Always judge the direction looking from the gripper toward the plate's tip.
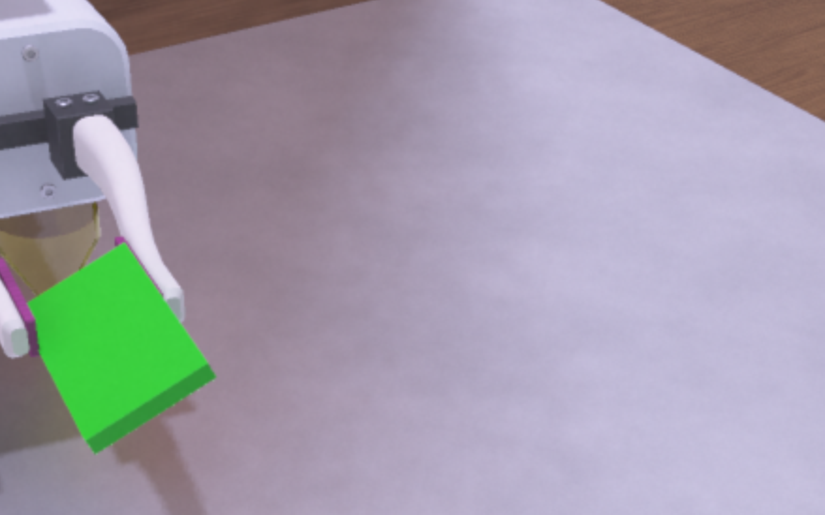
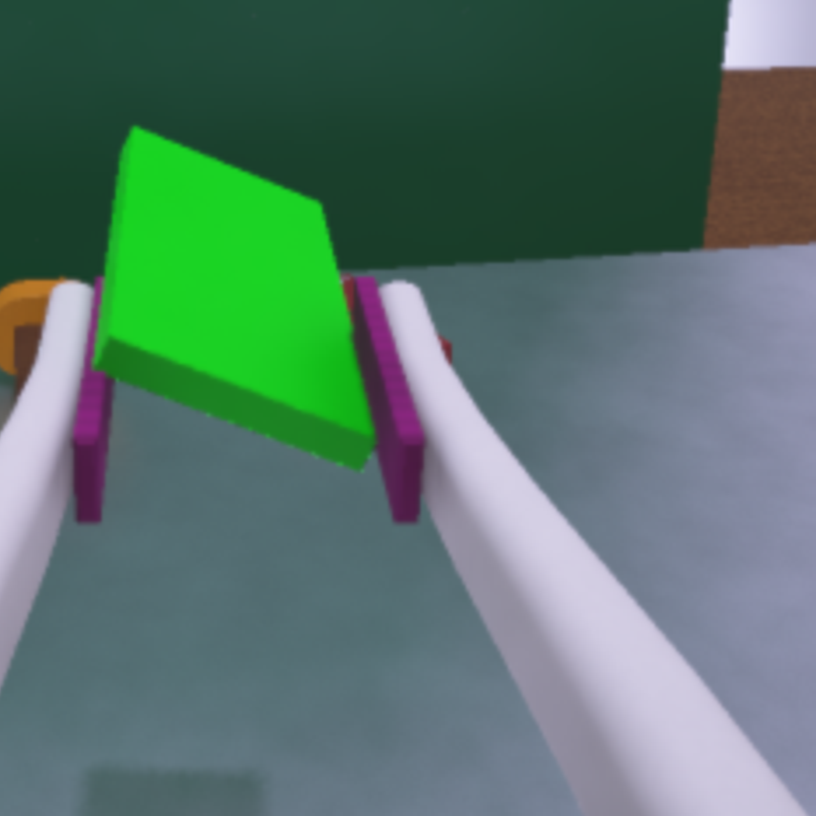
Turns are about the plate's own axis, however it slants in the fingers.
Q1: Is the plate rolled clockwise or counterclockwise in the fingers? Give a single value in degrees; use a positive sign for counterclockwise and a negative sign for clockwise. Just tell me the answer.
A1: -24
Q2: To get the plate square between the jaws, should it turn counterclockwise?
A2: Yes
